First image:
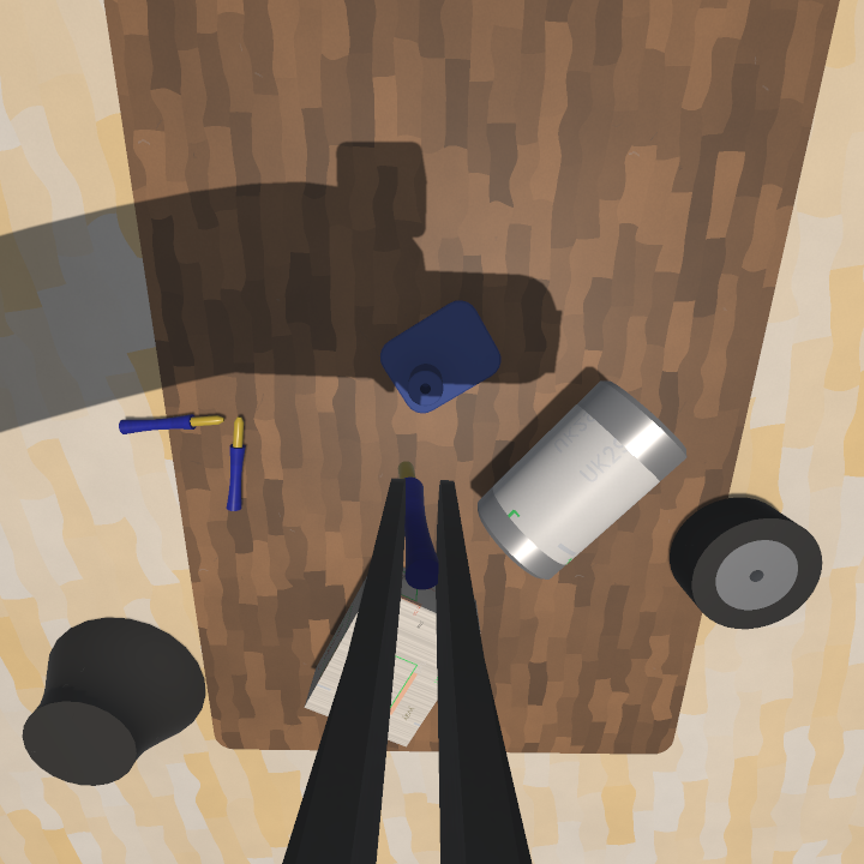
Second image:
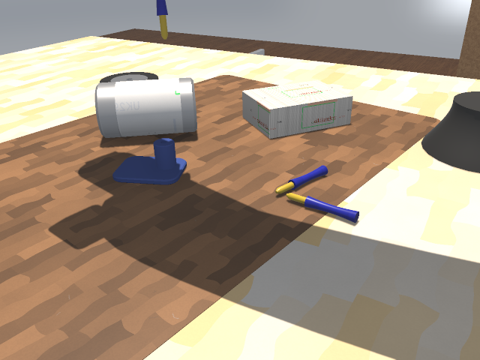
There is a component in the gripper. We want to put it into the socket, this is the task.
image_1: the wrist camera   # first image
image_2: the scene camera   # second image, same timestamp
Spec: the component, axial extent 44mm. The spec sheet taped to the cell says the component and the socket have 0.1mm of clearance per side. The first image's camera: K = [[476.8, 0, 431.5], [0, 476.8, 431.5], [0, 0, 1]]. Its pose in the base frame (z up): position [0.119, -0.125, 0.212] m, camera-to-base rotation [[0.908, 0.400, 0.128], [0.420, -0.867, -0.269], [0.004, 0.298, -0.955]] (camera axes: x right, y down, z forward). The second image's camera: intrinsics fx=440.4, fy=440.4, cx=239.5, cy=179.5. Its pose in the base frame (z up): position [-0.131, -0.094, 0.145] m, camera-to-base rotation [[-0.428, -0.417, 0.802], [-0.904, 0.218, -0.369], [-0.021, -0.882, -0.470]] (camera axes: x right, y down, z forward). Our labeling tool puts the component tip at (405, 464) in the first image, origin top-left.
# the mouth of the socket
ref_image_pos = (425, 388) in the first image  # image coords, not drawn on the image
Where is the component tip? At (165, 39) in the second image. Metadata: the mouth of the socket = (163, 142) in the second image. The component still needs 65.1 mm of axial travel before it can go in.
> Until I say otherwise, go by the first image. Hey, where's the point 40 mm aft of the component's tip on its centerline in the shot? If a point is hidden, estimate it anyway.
(421, 561)
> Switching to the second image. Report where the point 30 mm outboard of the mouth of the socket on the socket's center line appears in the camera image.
(158, 97)
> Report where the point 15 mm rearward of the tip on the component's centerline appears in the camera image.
(162, 12)
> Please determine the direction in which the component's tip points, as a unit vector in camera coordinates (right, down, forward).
[0.06, 0.94, 0.33]
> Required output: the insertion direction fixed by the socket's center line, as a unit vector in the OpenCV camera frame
[0.02, 0.88, 0.47]
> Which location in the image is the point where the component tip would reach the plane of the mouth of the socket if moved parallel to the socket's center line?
(175, 140)
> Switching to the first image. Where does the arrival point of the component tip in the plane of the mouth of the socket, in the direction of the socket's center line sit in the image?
(413, 403)
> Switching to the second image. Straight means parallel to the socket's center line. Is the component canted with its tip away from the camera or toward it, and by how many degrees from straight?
Tip toward the camera, 8.8°
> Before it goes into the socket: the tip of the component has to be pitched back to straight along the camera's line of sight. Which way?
Away from the lens
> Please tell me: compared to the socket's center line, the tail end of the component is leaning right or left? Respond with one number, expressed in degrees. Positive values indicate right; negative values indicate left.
-0.6
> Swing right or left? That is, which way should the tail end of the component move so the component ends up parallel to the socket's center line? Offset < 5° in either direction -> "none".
none
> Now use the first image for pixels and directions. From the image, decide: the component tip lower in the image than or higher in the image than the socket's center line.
lower
